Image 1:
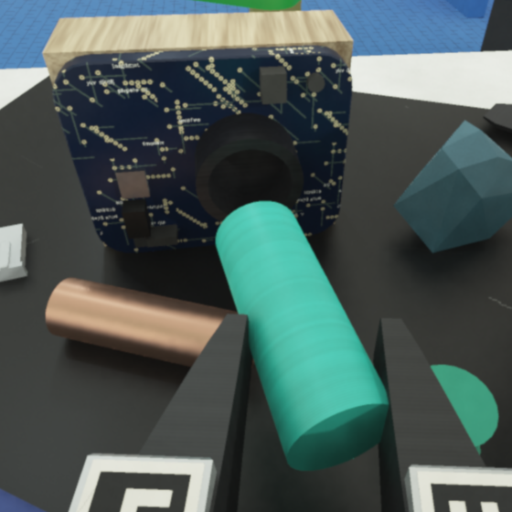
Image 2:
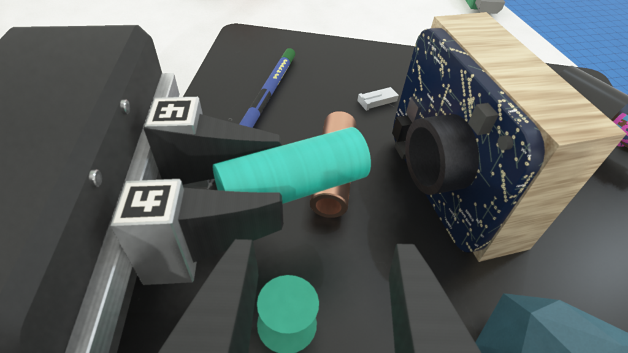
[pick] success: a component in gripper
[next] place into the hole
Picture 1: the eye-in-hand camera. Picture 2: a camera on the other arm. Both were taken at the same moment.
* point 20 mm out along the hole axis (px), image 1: (258, 229)
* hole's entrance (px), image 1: (250, 185)

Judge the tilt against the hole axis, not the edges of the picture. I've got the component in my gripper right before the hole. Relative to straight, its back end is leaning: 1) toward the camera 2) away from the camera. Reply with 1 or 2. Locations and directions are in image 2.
1

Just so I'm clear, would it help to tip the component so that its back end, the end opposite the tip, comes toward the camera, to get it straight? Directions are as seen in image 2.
No
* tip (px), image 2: (356, 152)
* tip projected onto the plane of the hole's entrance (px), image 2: (426, 141)
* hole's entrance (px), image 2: (423, 156)
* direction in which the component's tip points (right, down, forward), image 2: [0.90, -0.28, 0.33]

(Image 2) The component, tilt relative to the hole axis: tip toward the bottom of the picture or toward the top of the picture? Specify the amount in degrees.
7.0° up

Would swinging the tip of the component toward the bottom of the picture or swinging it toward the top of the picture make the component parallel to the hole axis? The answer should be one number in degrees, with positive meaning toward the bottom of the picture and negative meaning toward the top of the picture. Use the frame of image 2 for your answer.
7.0
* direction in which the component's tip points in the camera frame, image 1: [-0.33, -0.64, 0.69]
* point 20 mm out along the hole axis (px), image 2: (379, 164)
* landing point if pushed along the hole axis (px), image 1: (244, 165)
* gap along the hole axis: 30.5 mm
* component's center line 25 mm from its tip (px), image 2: (298, 170)
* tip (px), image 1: (257, 234)

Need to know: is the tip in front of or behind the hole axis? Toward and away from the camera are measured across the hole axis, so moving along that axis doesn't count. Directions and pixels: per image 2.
in front

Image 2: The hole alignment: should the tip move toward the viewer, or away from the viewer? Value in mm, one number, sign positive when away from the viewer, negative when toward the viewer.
4.6
